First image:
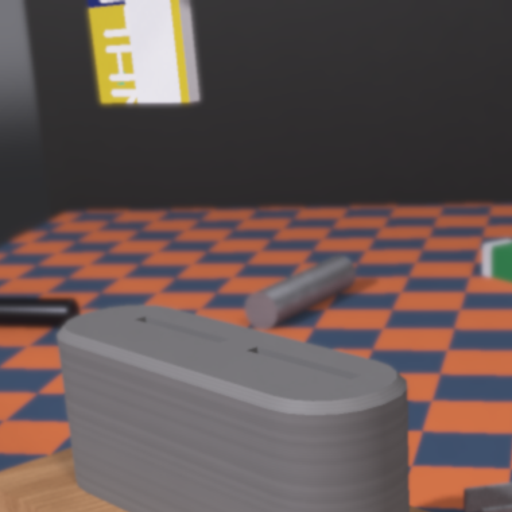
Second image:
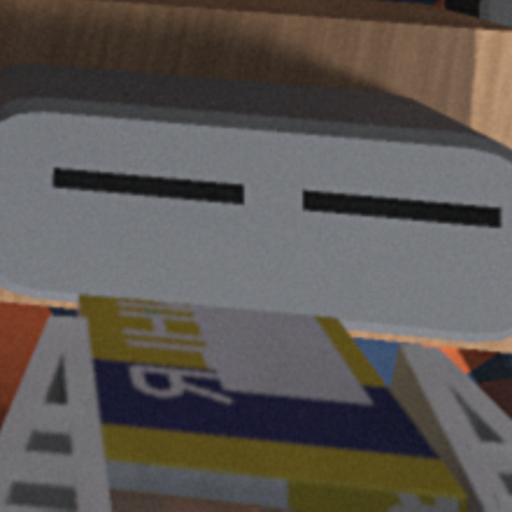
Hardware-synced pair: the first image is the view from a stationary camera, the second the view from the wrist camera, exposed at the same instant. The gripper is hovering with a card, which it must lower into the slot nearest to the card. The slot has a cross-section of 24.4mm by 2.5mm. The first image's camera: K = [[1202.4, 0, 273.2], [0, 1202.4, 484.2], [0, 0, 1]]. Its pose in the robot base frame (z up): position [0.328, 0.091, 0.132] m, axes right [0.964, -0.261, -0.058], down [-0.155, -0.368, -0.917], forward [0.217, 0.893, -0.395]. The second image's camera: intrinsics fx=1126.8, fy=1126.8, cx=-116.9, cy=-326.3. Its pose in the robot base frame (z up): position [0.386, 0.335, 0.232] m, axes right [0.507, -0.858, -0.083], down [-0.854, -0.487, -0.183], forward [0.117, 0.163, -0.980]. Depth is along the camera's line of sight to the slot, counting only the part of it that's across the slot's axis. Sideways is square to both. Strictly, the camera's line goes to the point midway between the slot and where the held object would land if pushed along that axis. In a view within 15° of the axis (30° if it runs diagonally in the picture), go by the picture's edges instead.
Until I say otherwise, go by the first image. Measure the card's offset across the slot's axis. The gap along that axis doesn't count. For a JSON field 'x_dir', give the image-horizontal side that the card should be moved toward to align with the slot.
right

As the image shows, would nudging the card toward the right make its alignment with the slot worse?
No

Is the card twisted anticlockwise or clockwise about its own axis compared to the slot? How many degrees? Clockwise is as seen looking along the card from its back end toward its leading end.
anticlockwise, 1°

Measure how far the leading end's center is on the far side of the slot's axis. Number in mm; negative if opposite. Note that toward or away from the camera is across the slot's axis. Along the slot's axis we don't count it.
-1.2

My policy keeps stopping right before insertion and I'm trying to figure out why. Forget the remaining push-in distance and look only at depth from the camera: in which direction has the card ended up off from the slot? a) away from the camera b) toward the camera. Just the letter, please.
b

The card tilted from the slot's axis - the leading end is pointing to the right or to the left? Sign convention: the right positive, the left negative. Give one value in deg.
1

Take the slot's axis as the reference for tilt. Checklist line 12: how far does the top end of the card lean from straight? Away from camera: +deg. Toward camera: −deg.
2°
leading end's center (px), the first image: [148, 102]
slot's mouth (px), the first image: [180, 329]
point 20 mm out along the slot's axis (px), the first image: [170, 216]
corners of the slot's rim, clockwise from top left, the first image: [134, 319], [145, 316], [229, 339], [218, 342]
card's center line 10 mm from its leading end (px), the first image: [141, 38]
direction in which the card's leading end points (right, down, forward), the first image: [0.08, 0.93, 0.37]
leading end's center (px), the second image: [205, 316]
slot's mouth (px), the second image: [147, 186]
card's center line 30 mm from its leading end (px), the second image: [274, 478]
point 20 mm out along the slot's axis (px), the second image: [174, 232]
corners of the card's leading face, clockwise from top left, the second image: [78, 293], [336, 316], [337, 341], [78, 316]
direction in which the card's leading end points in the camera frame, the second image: [0.12, 0.18, 0.98]
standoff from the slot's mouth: 38.8 mm
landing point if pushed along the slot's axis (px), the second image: [146, 203]
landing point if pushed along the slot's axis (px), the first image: [170, 331]

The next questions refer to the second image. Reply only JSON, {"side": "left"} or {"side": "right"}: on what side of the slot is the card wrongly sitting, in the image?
{"side": "left"}

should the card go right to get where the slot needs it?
yes
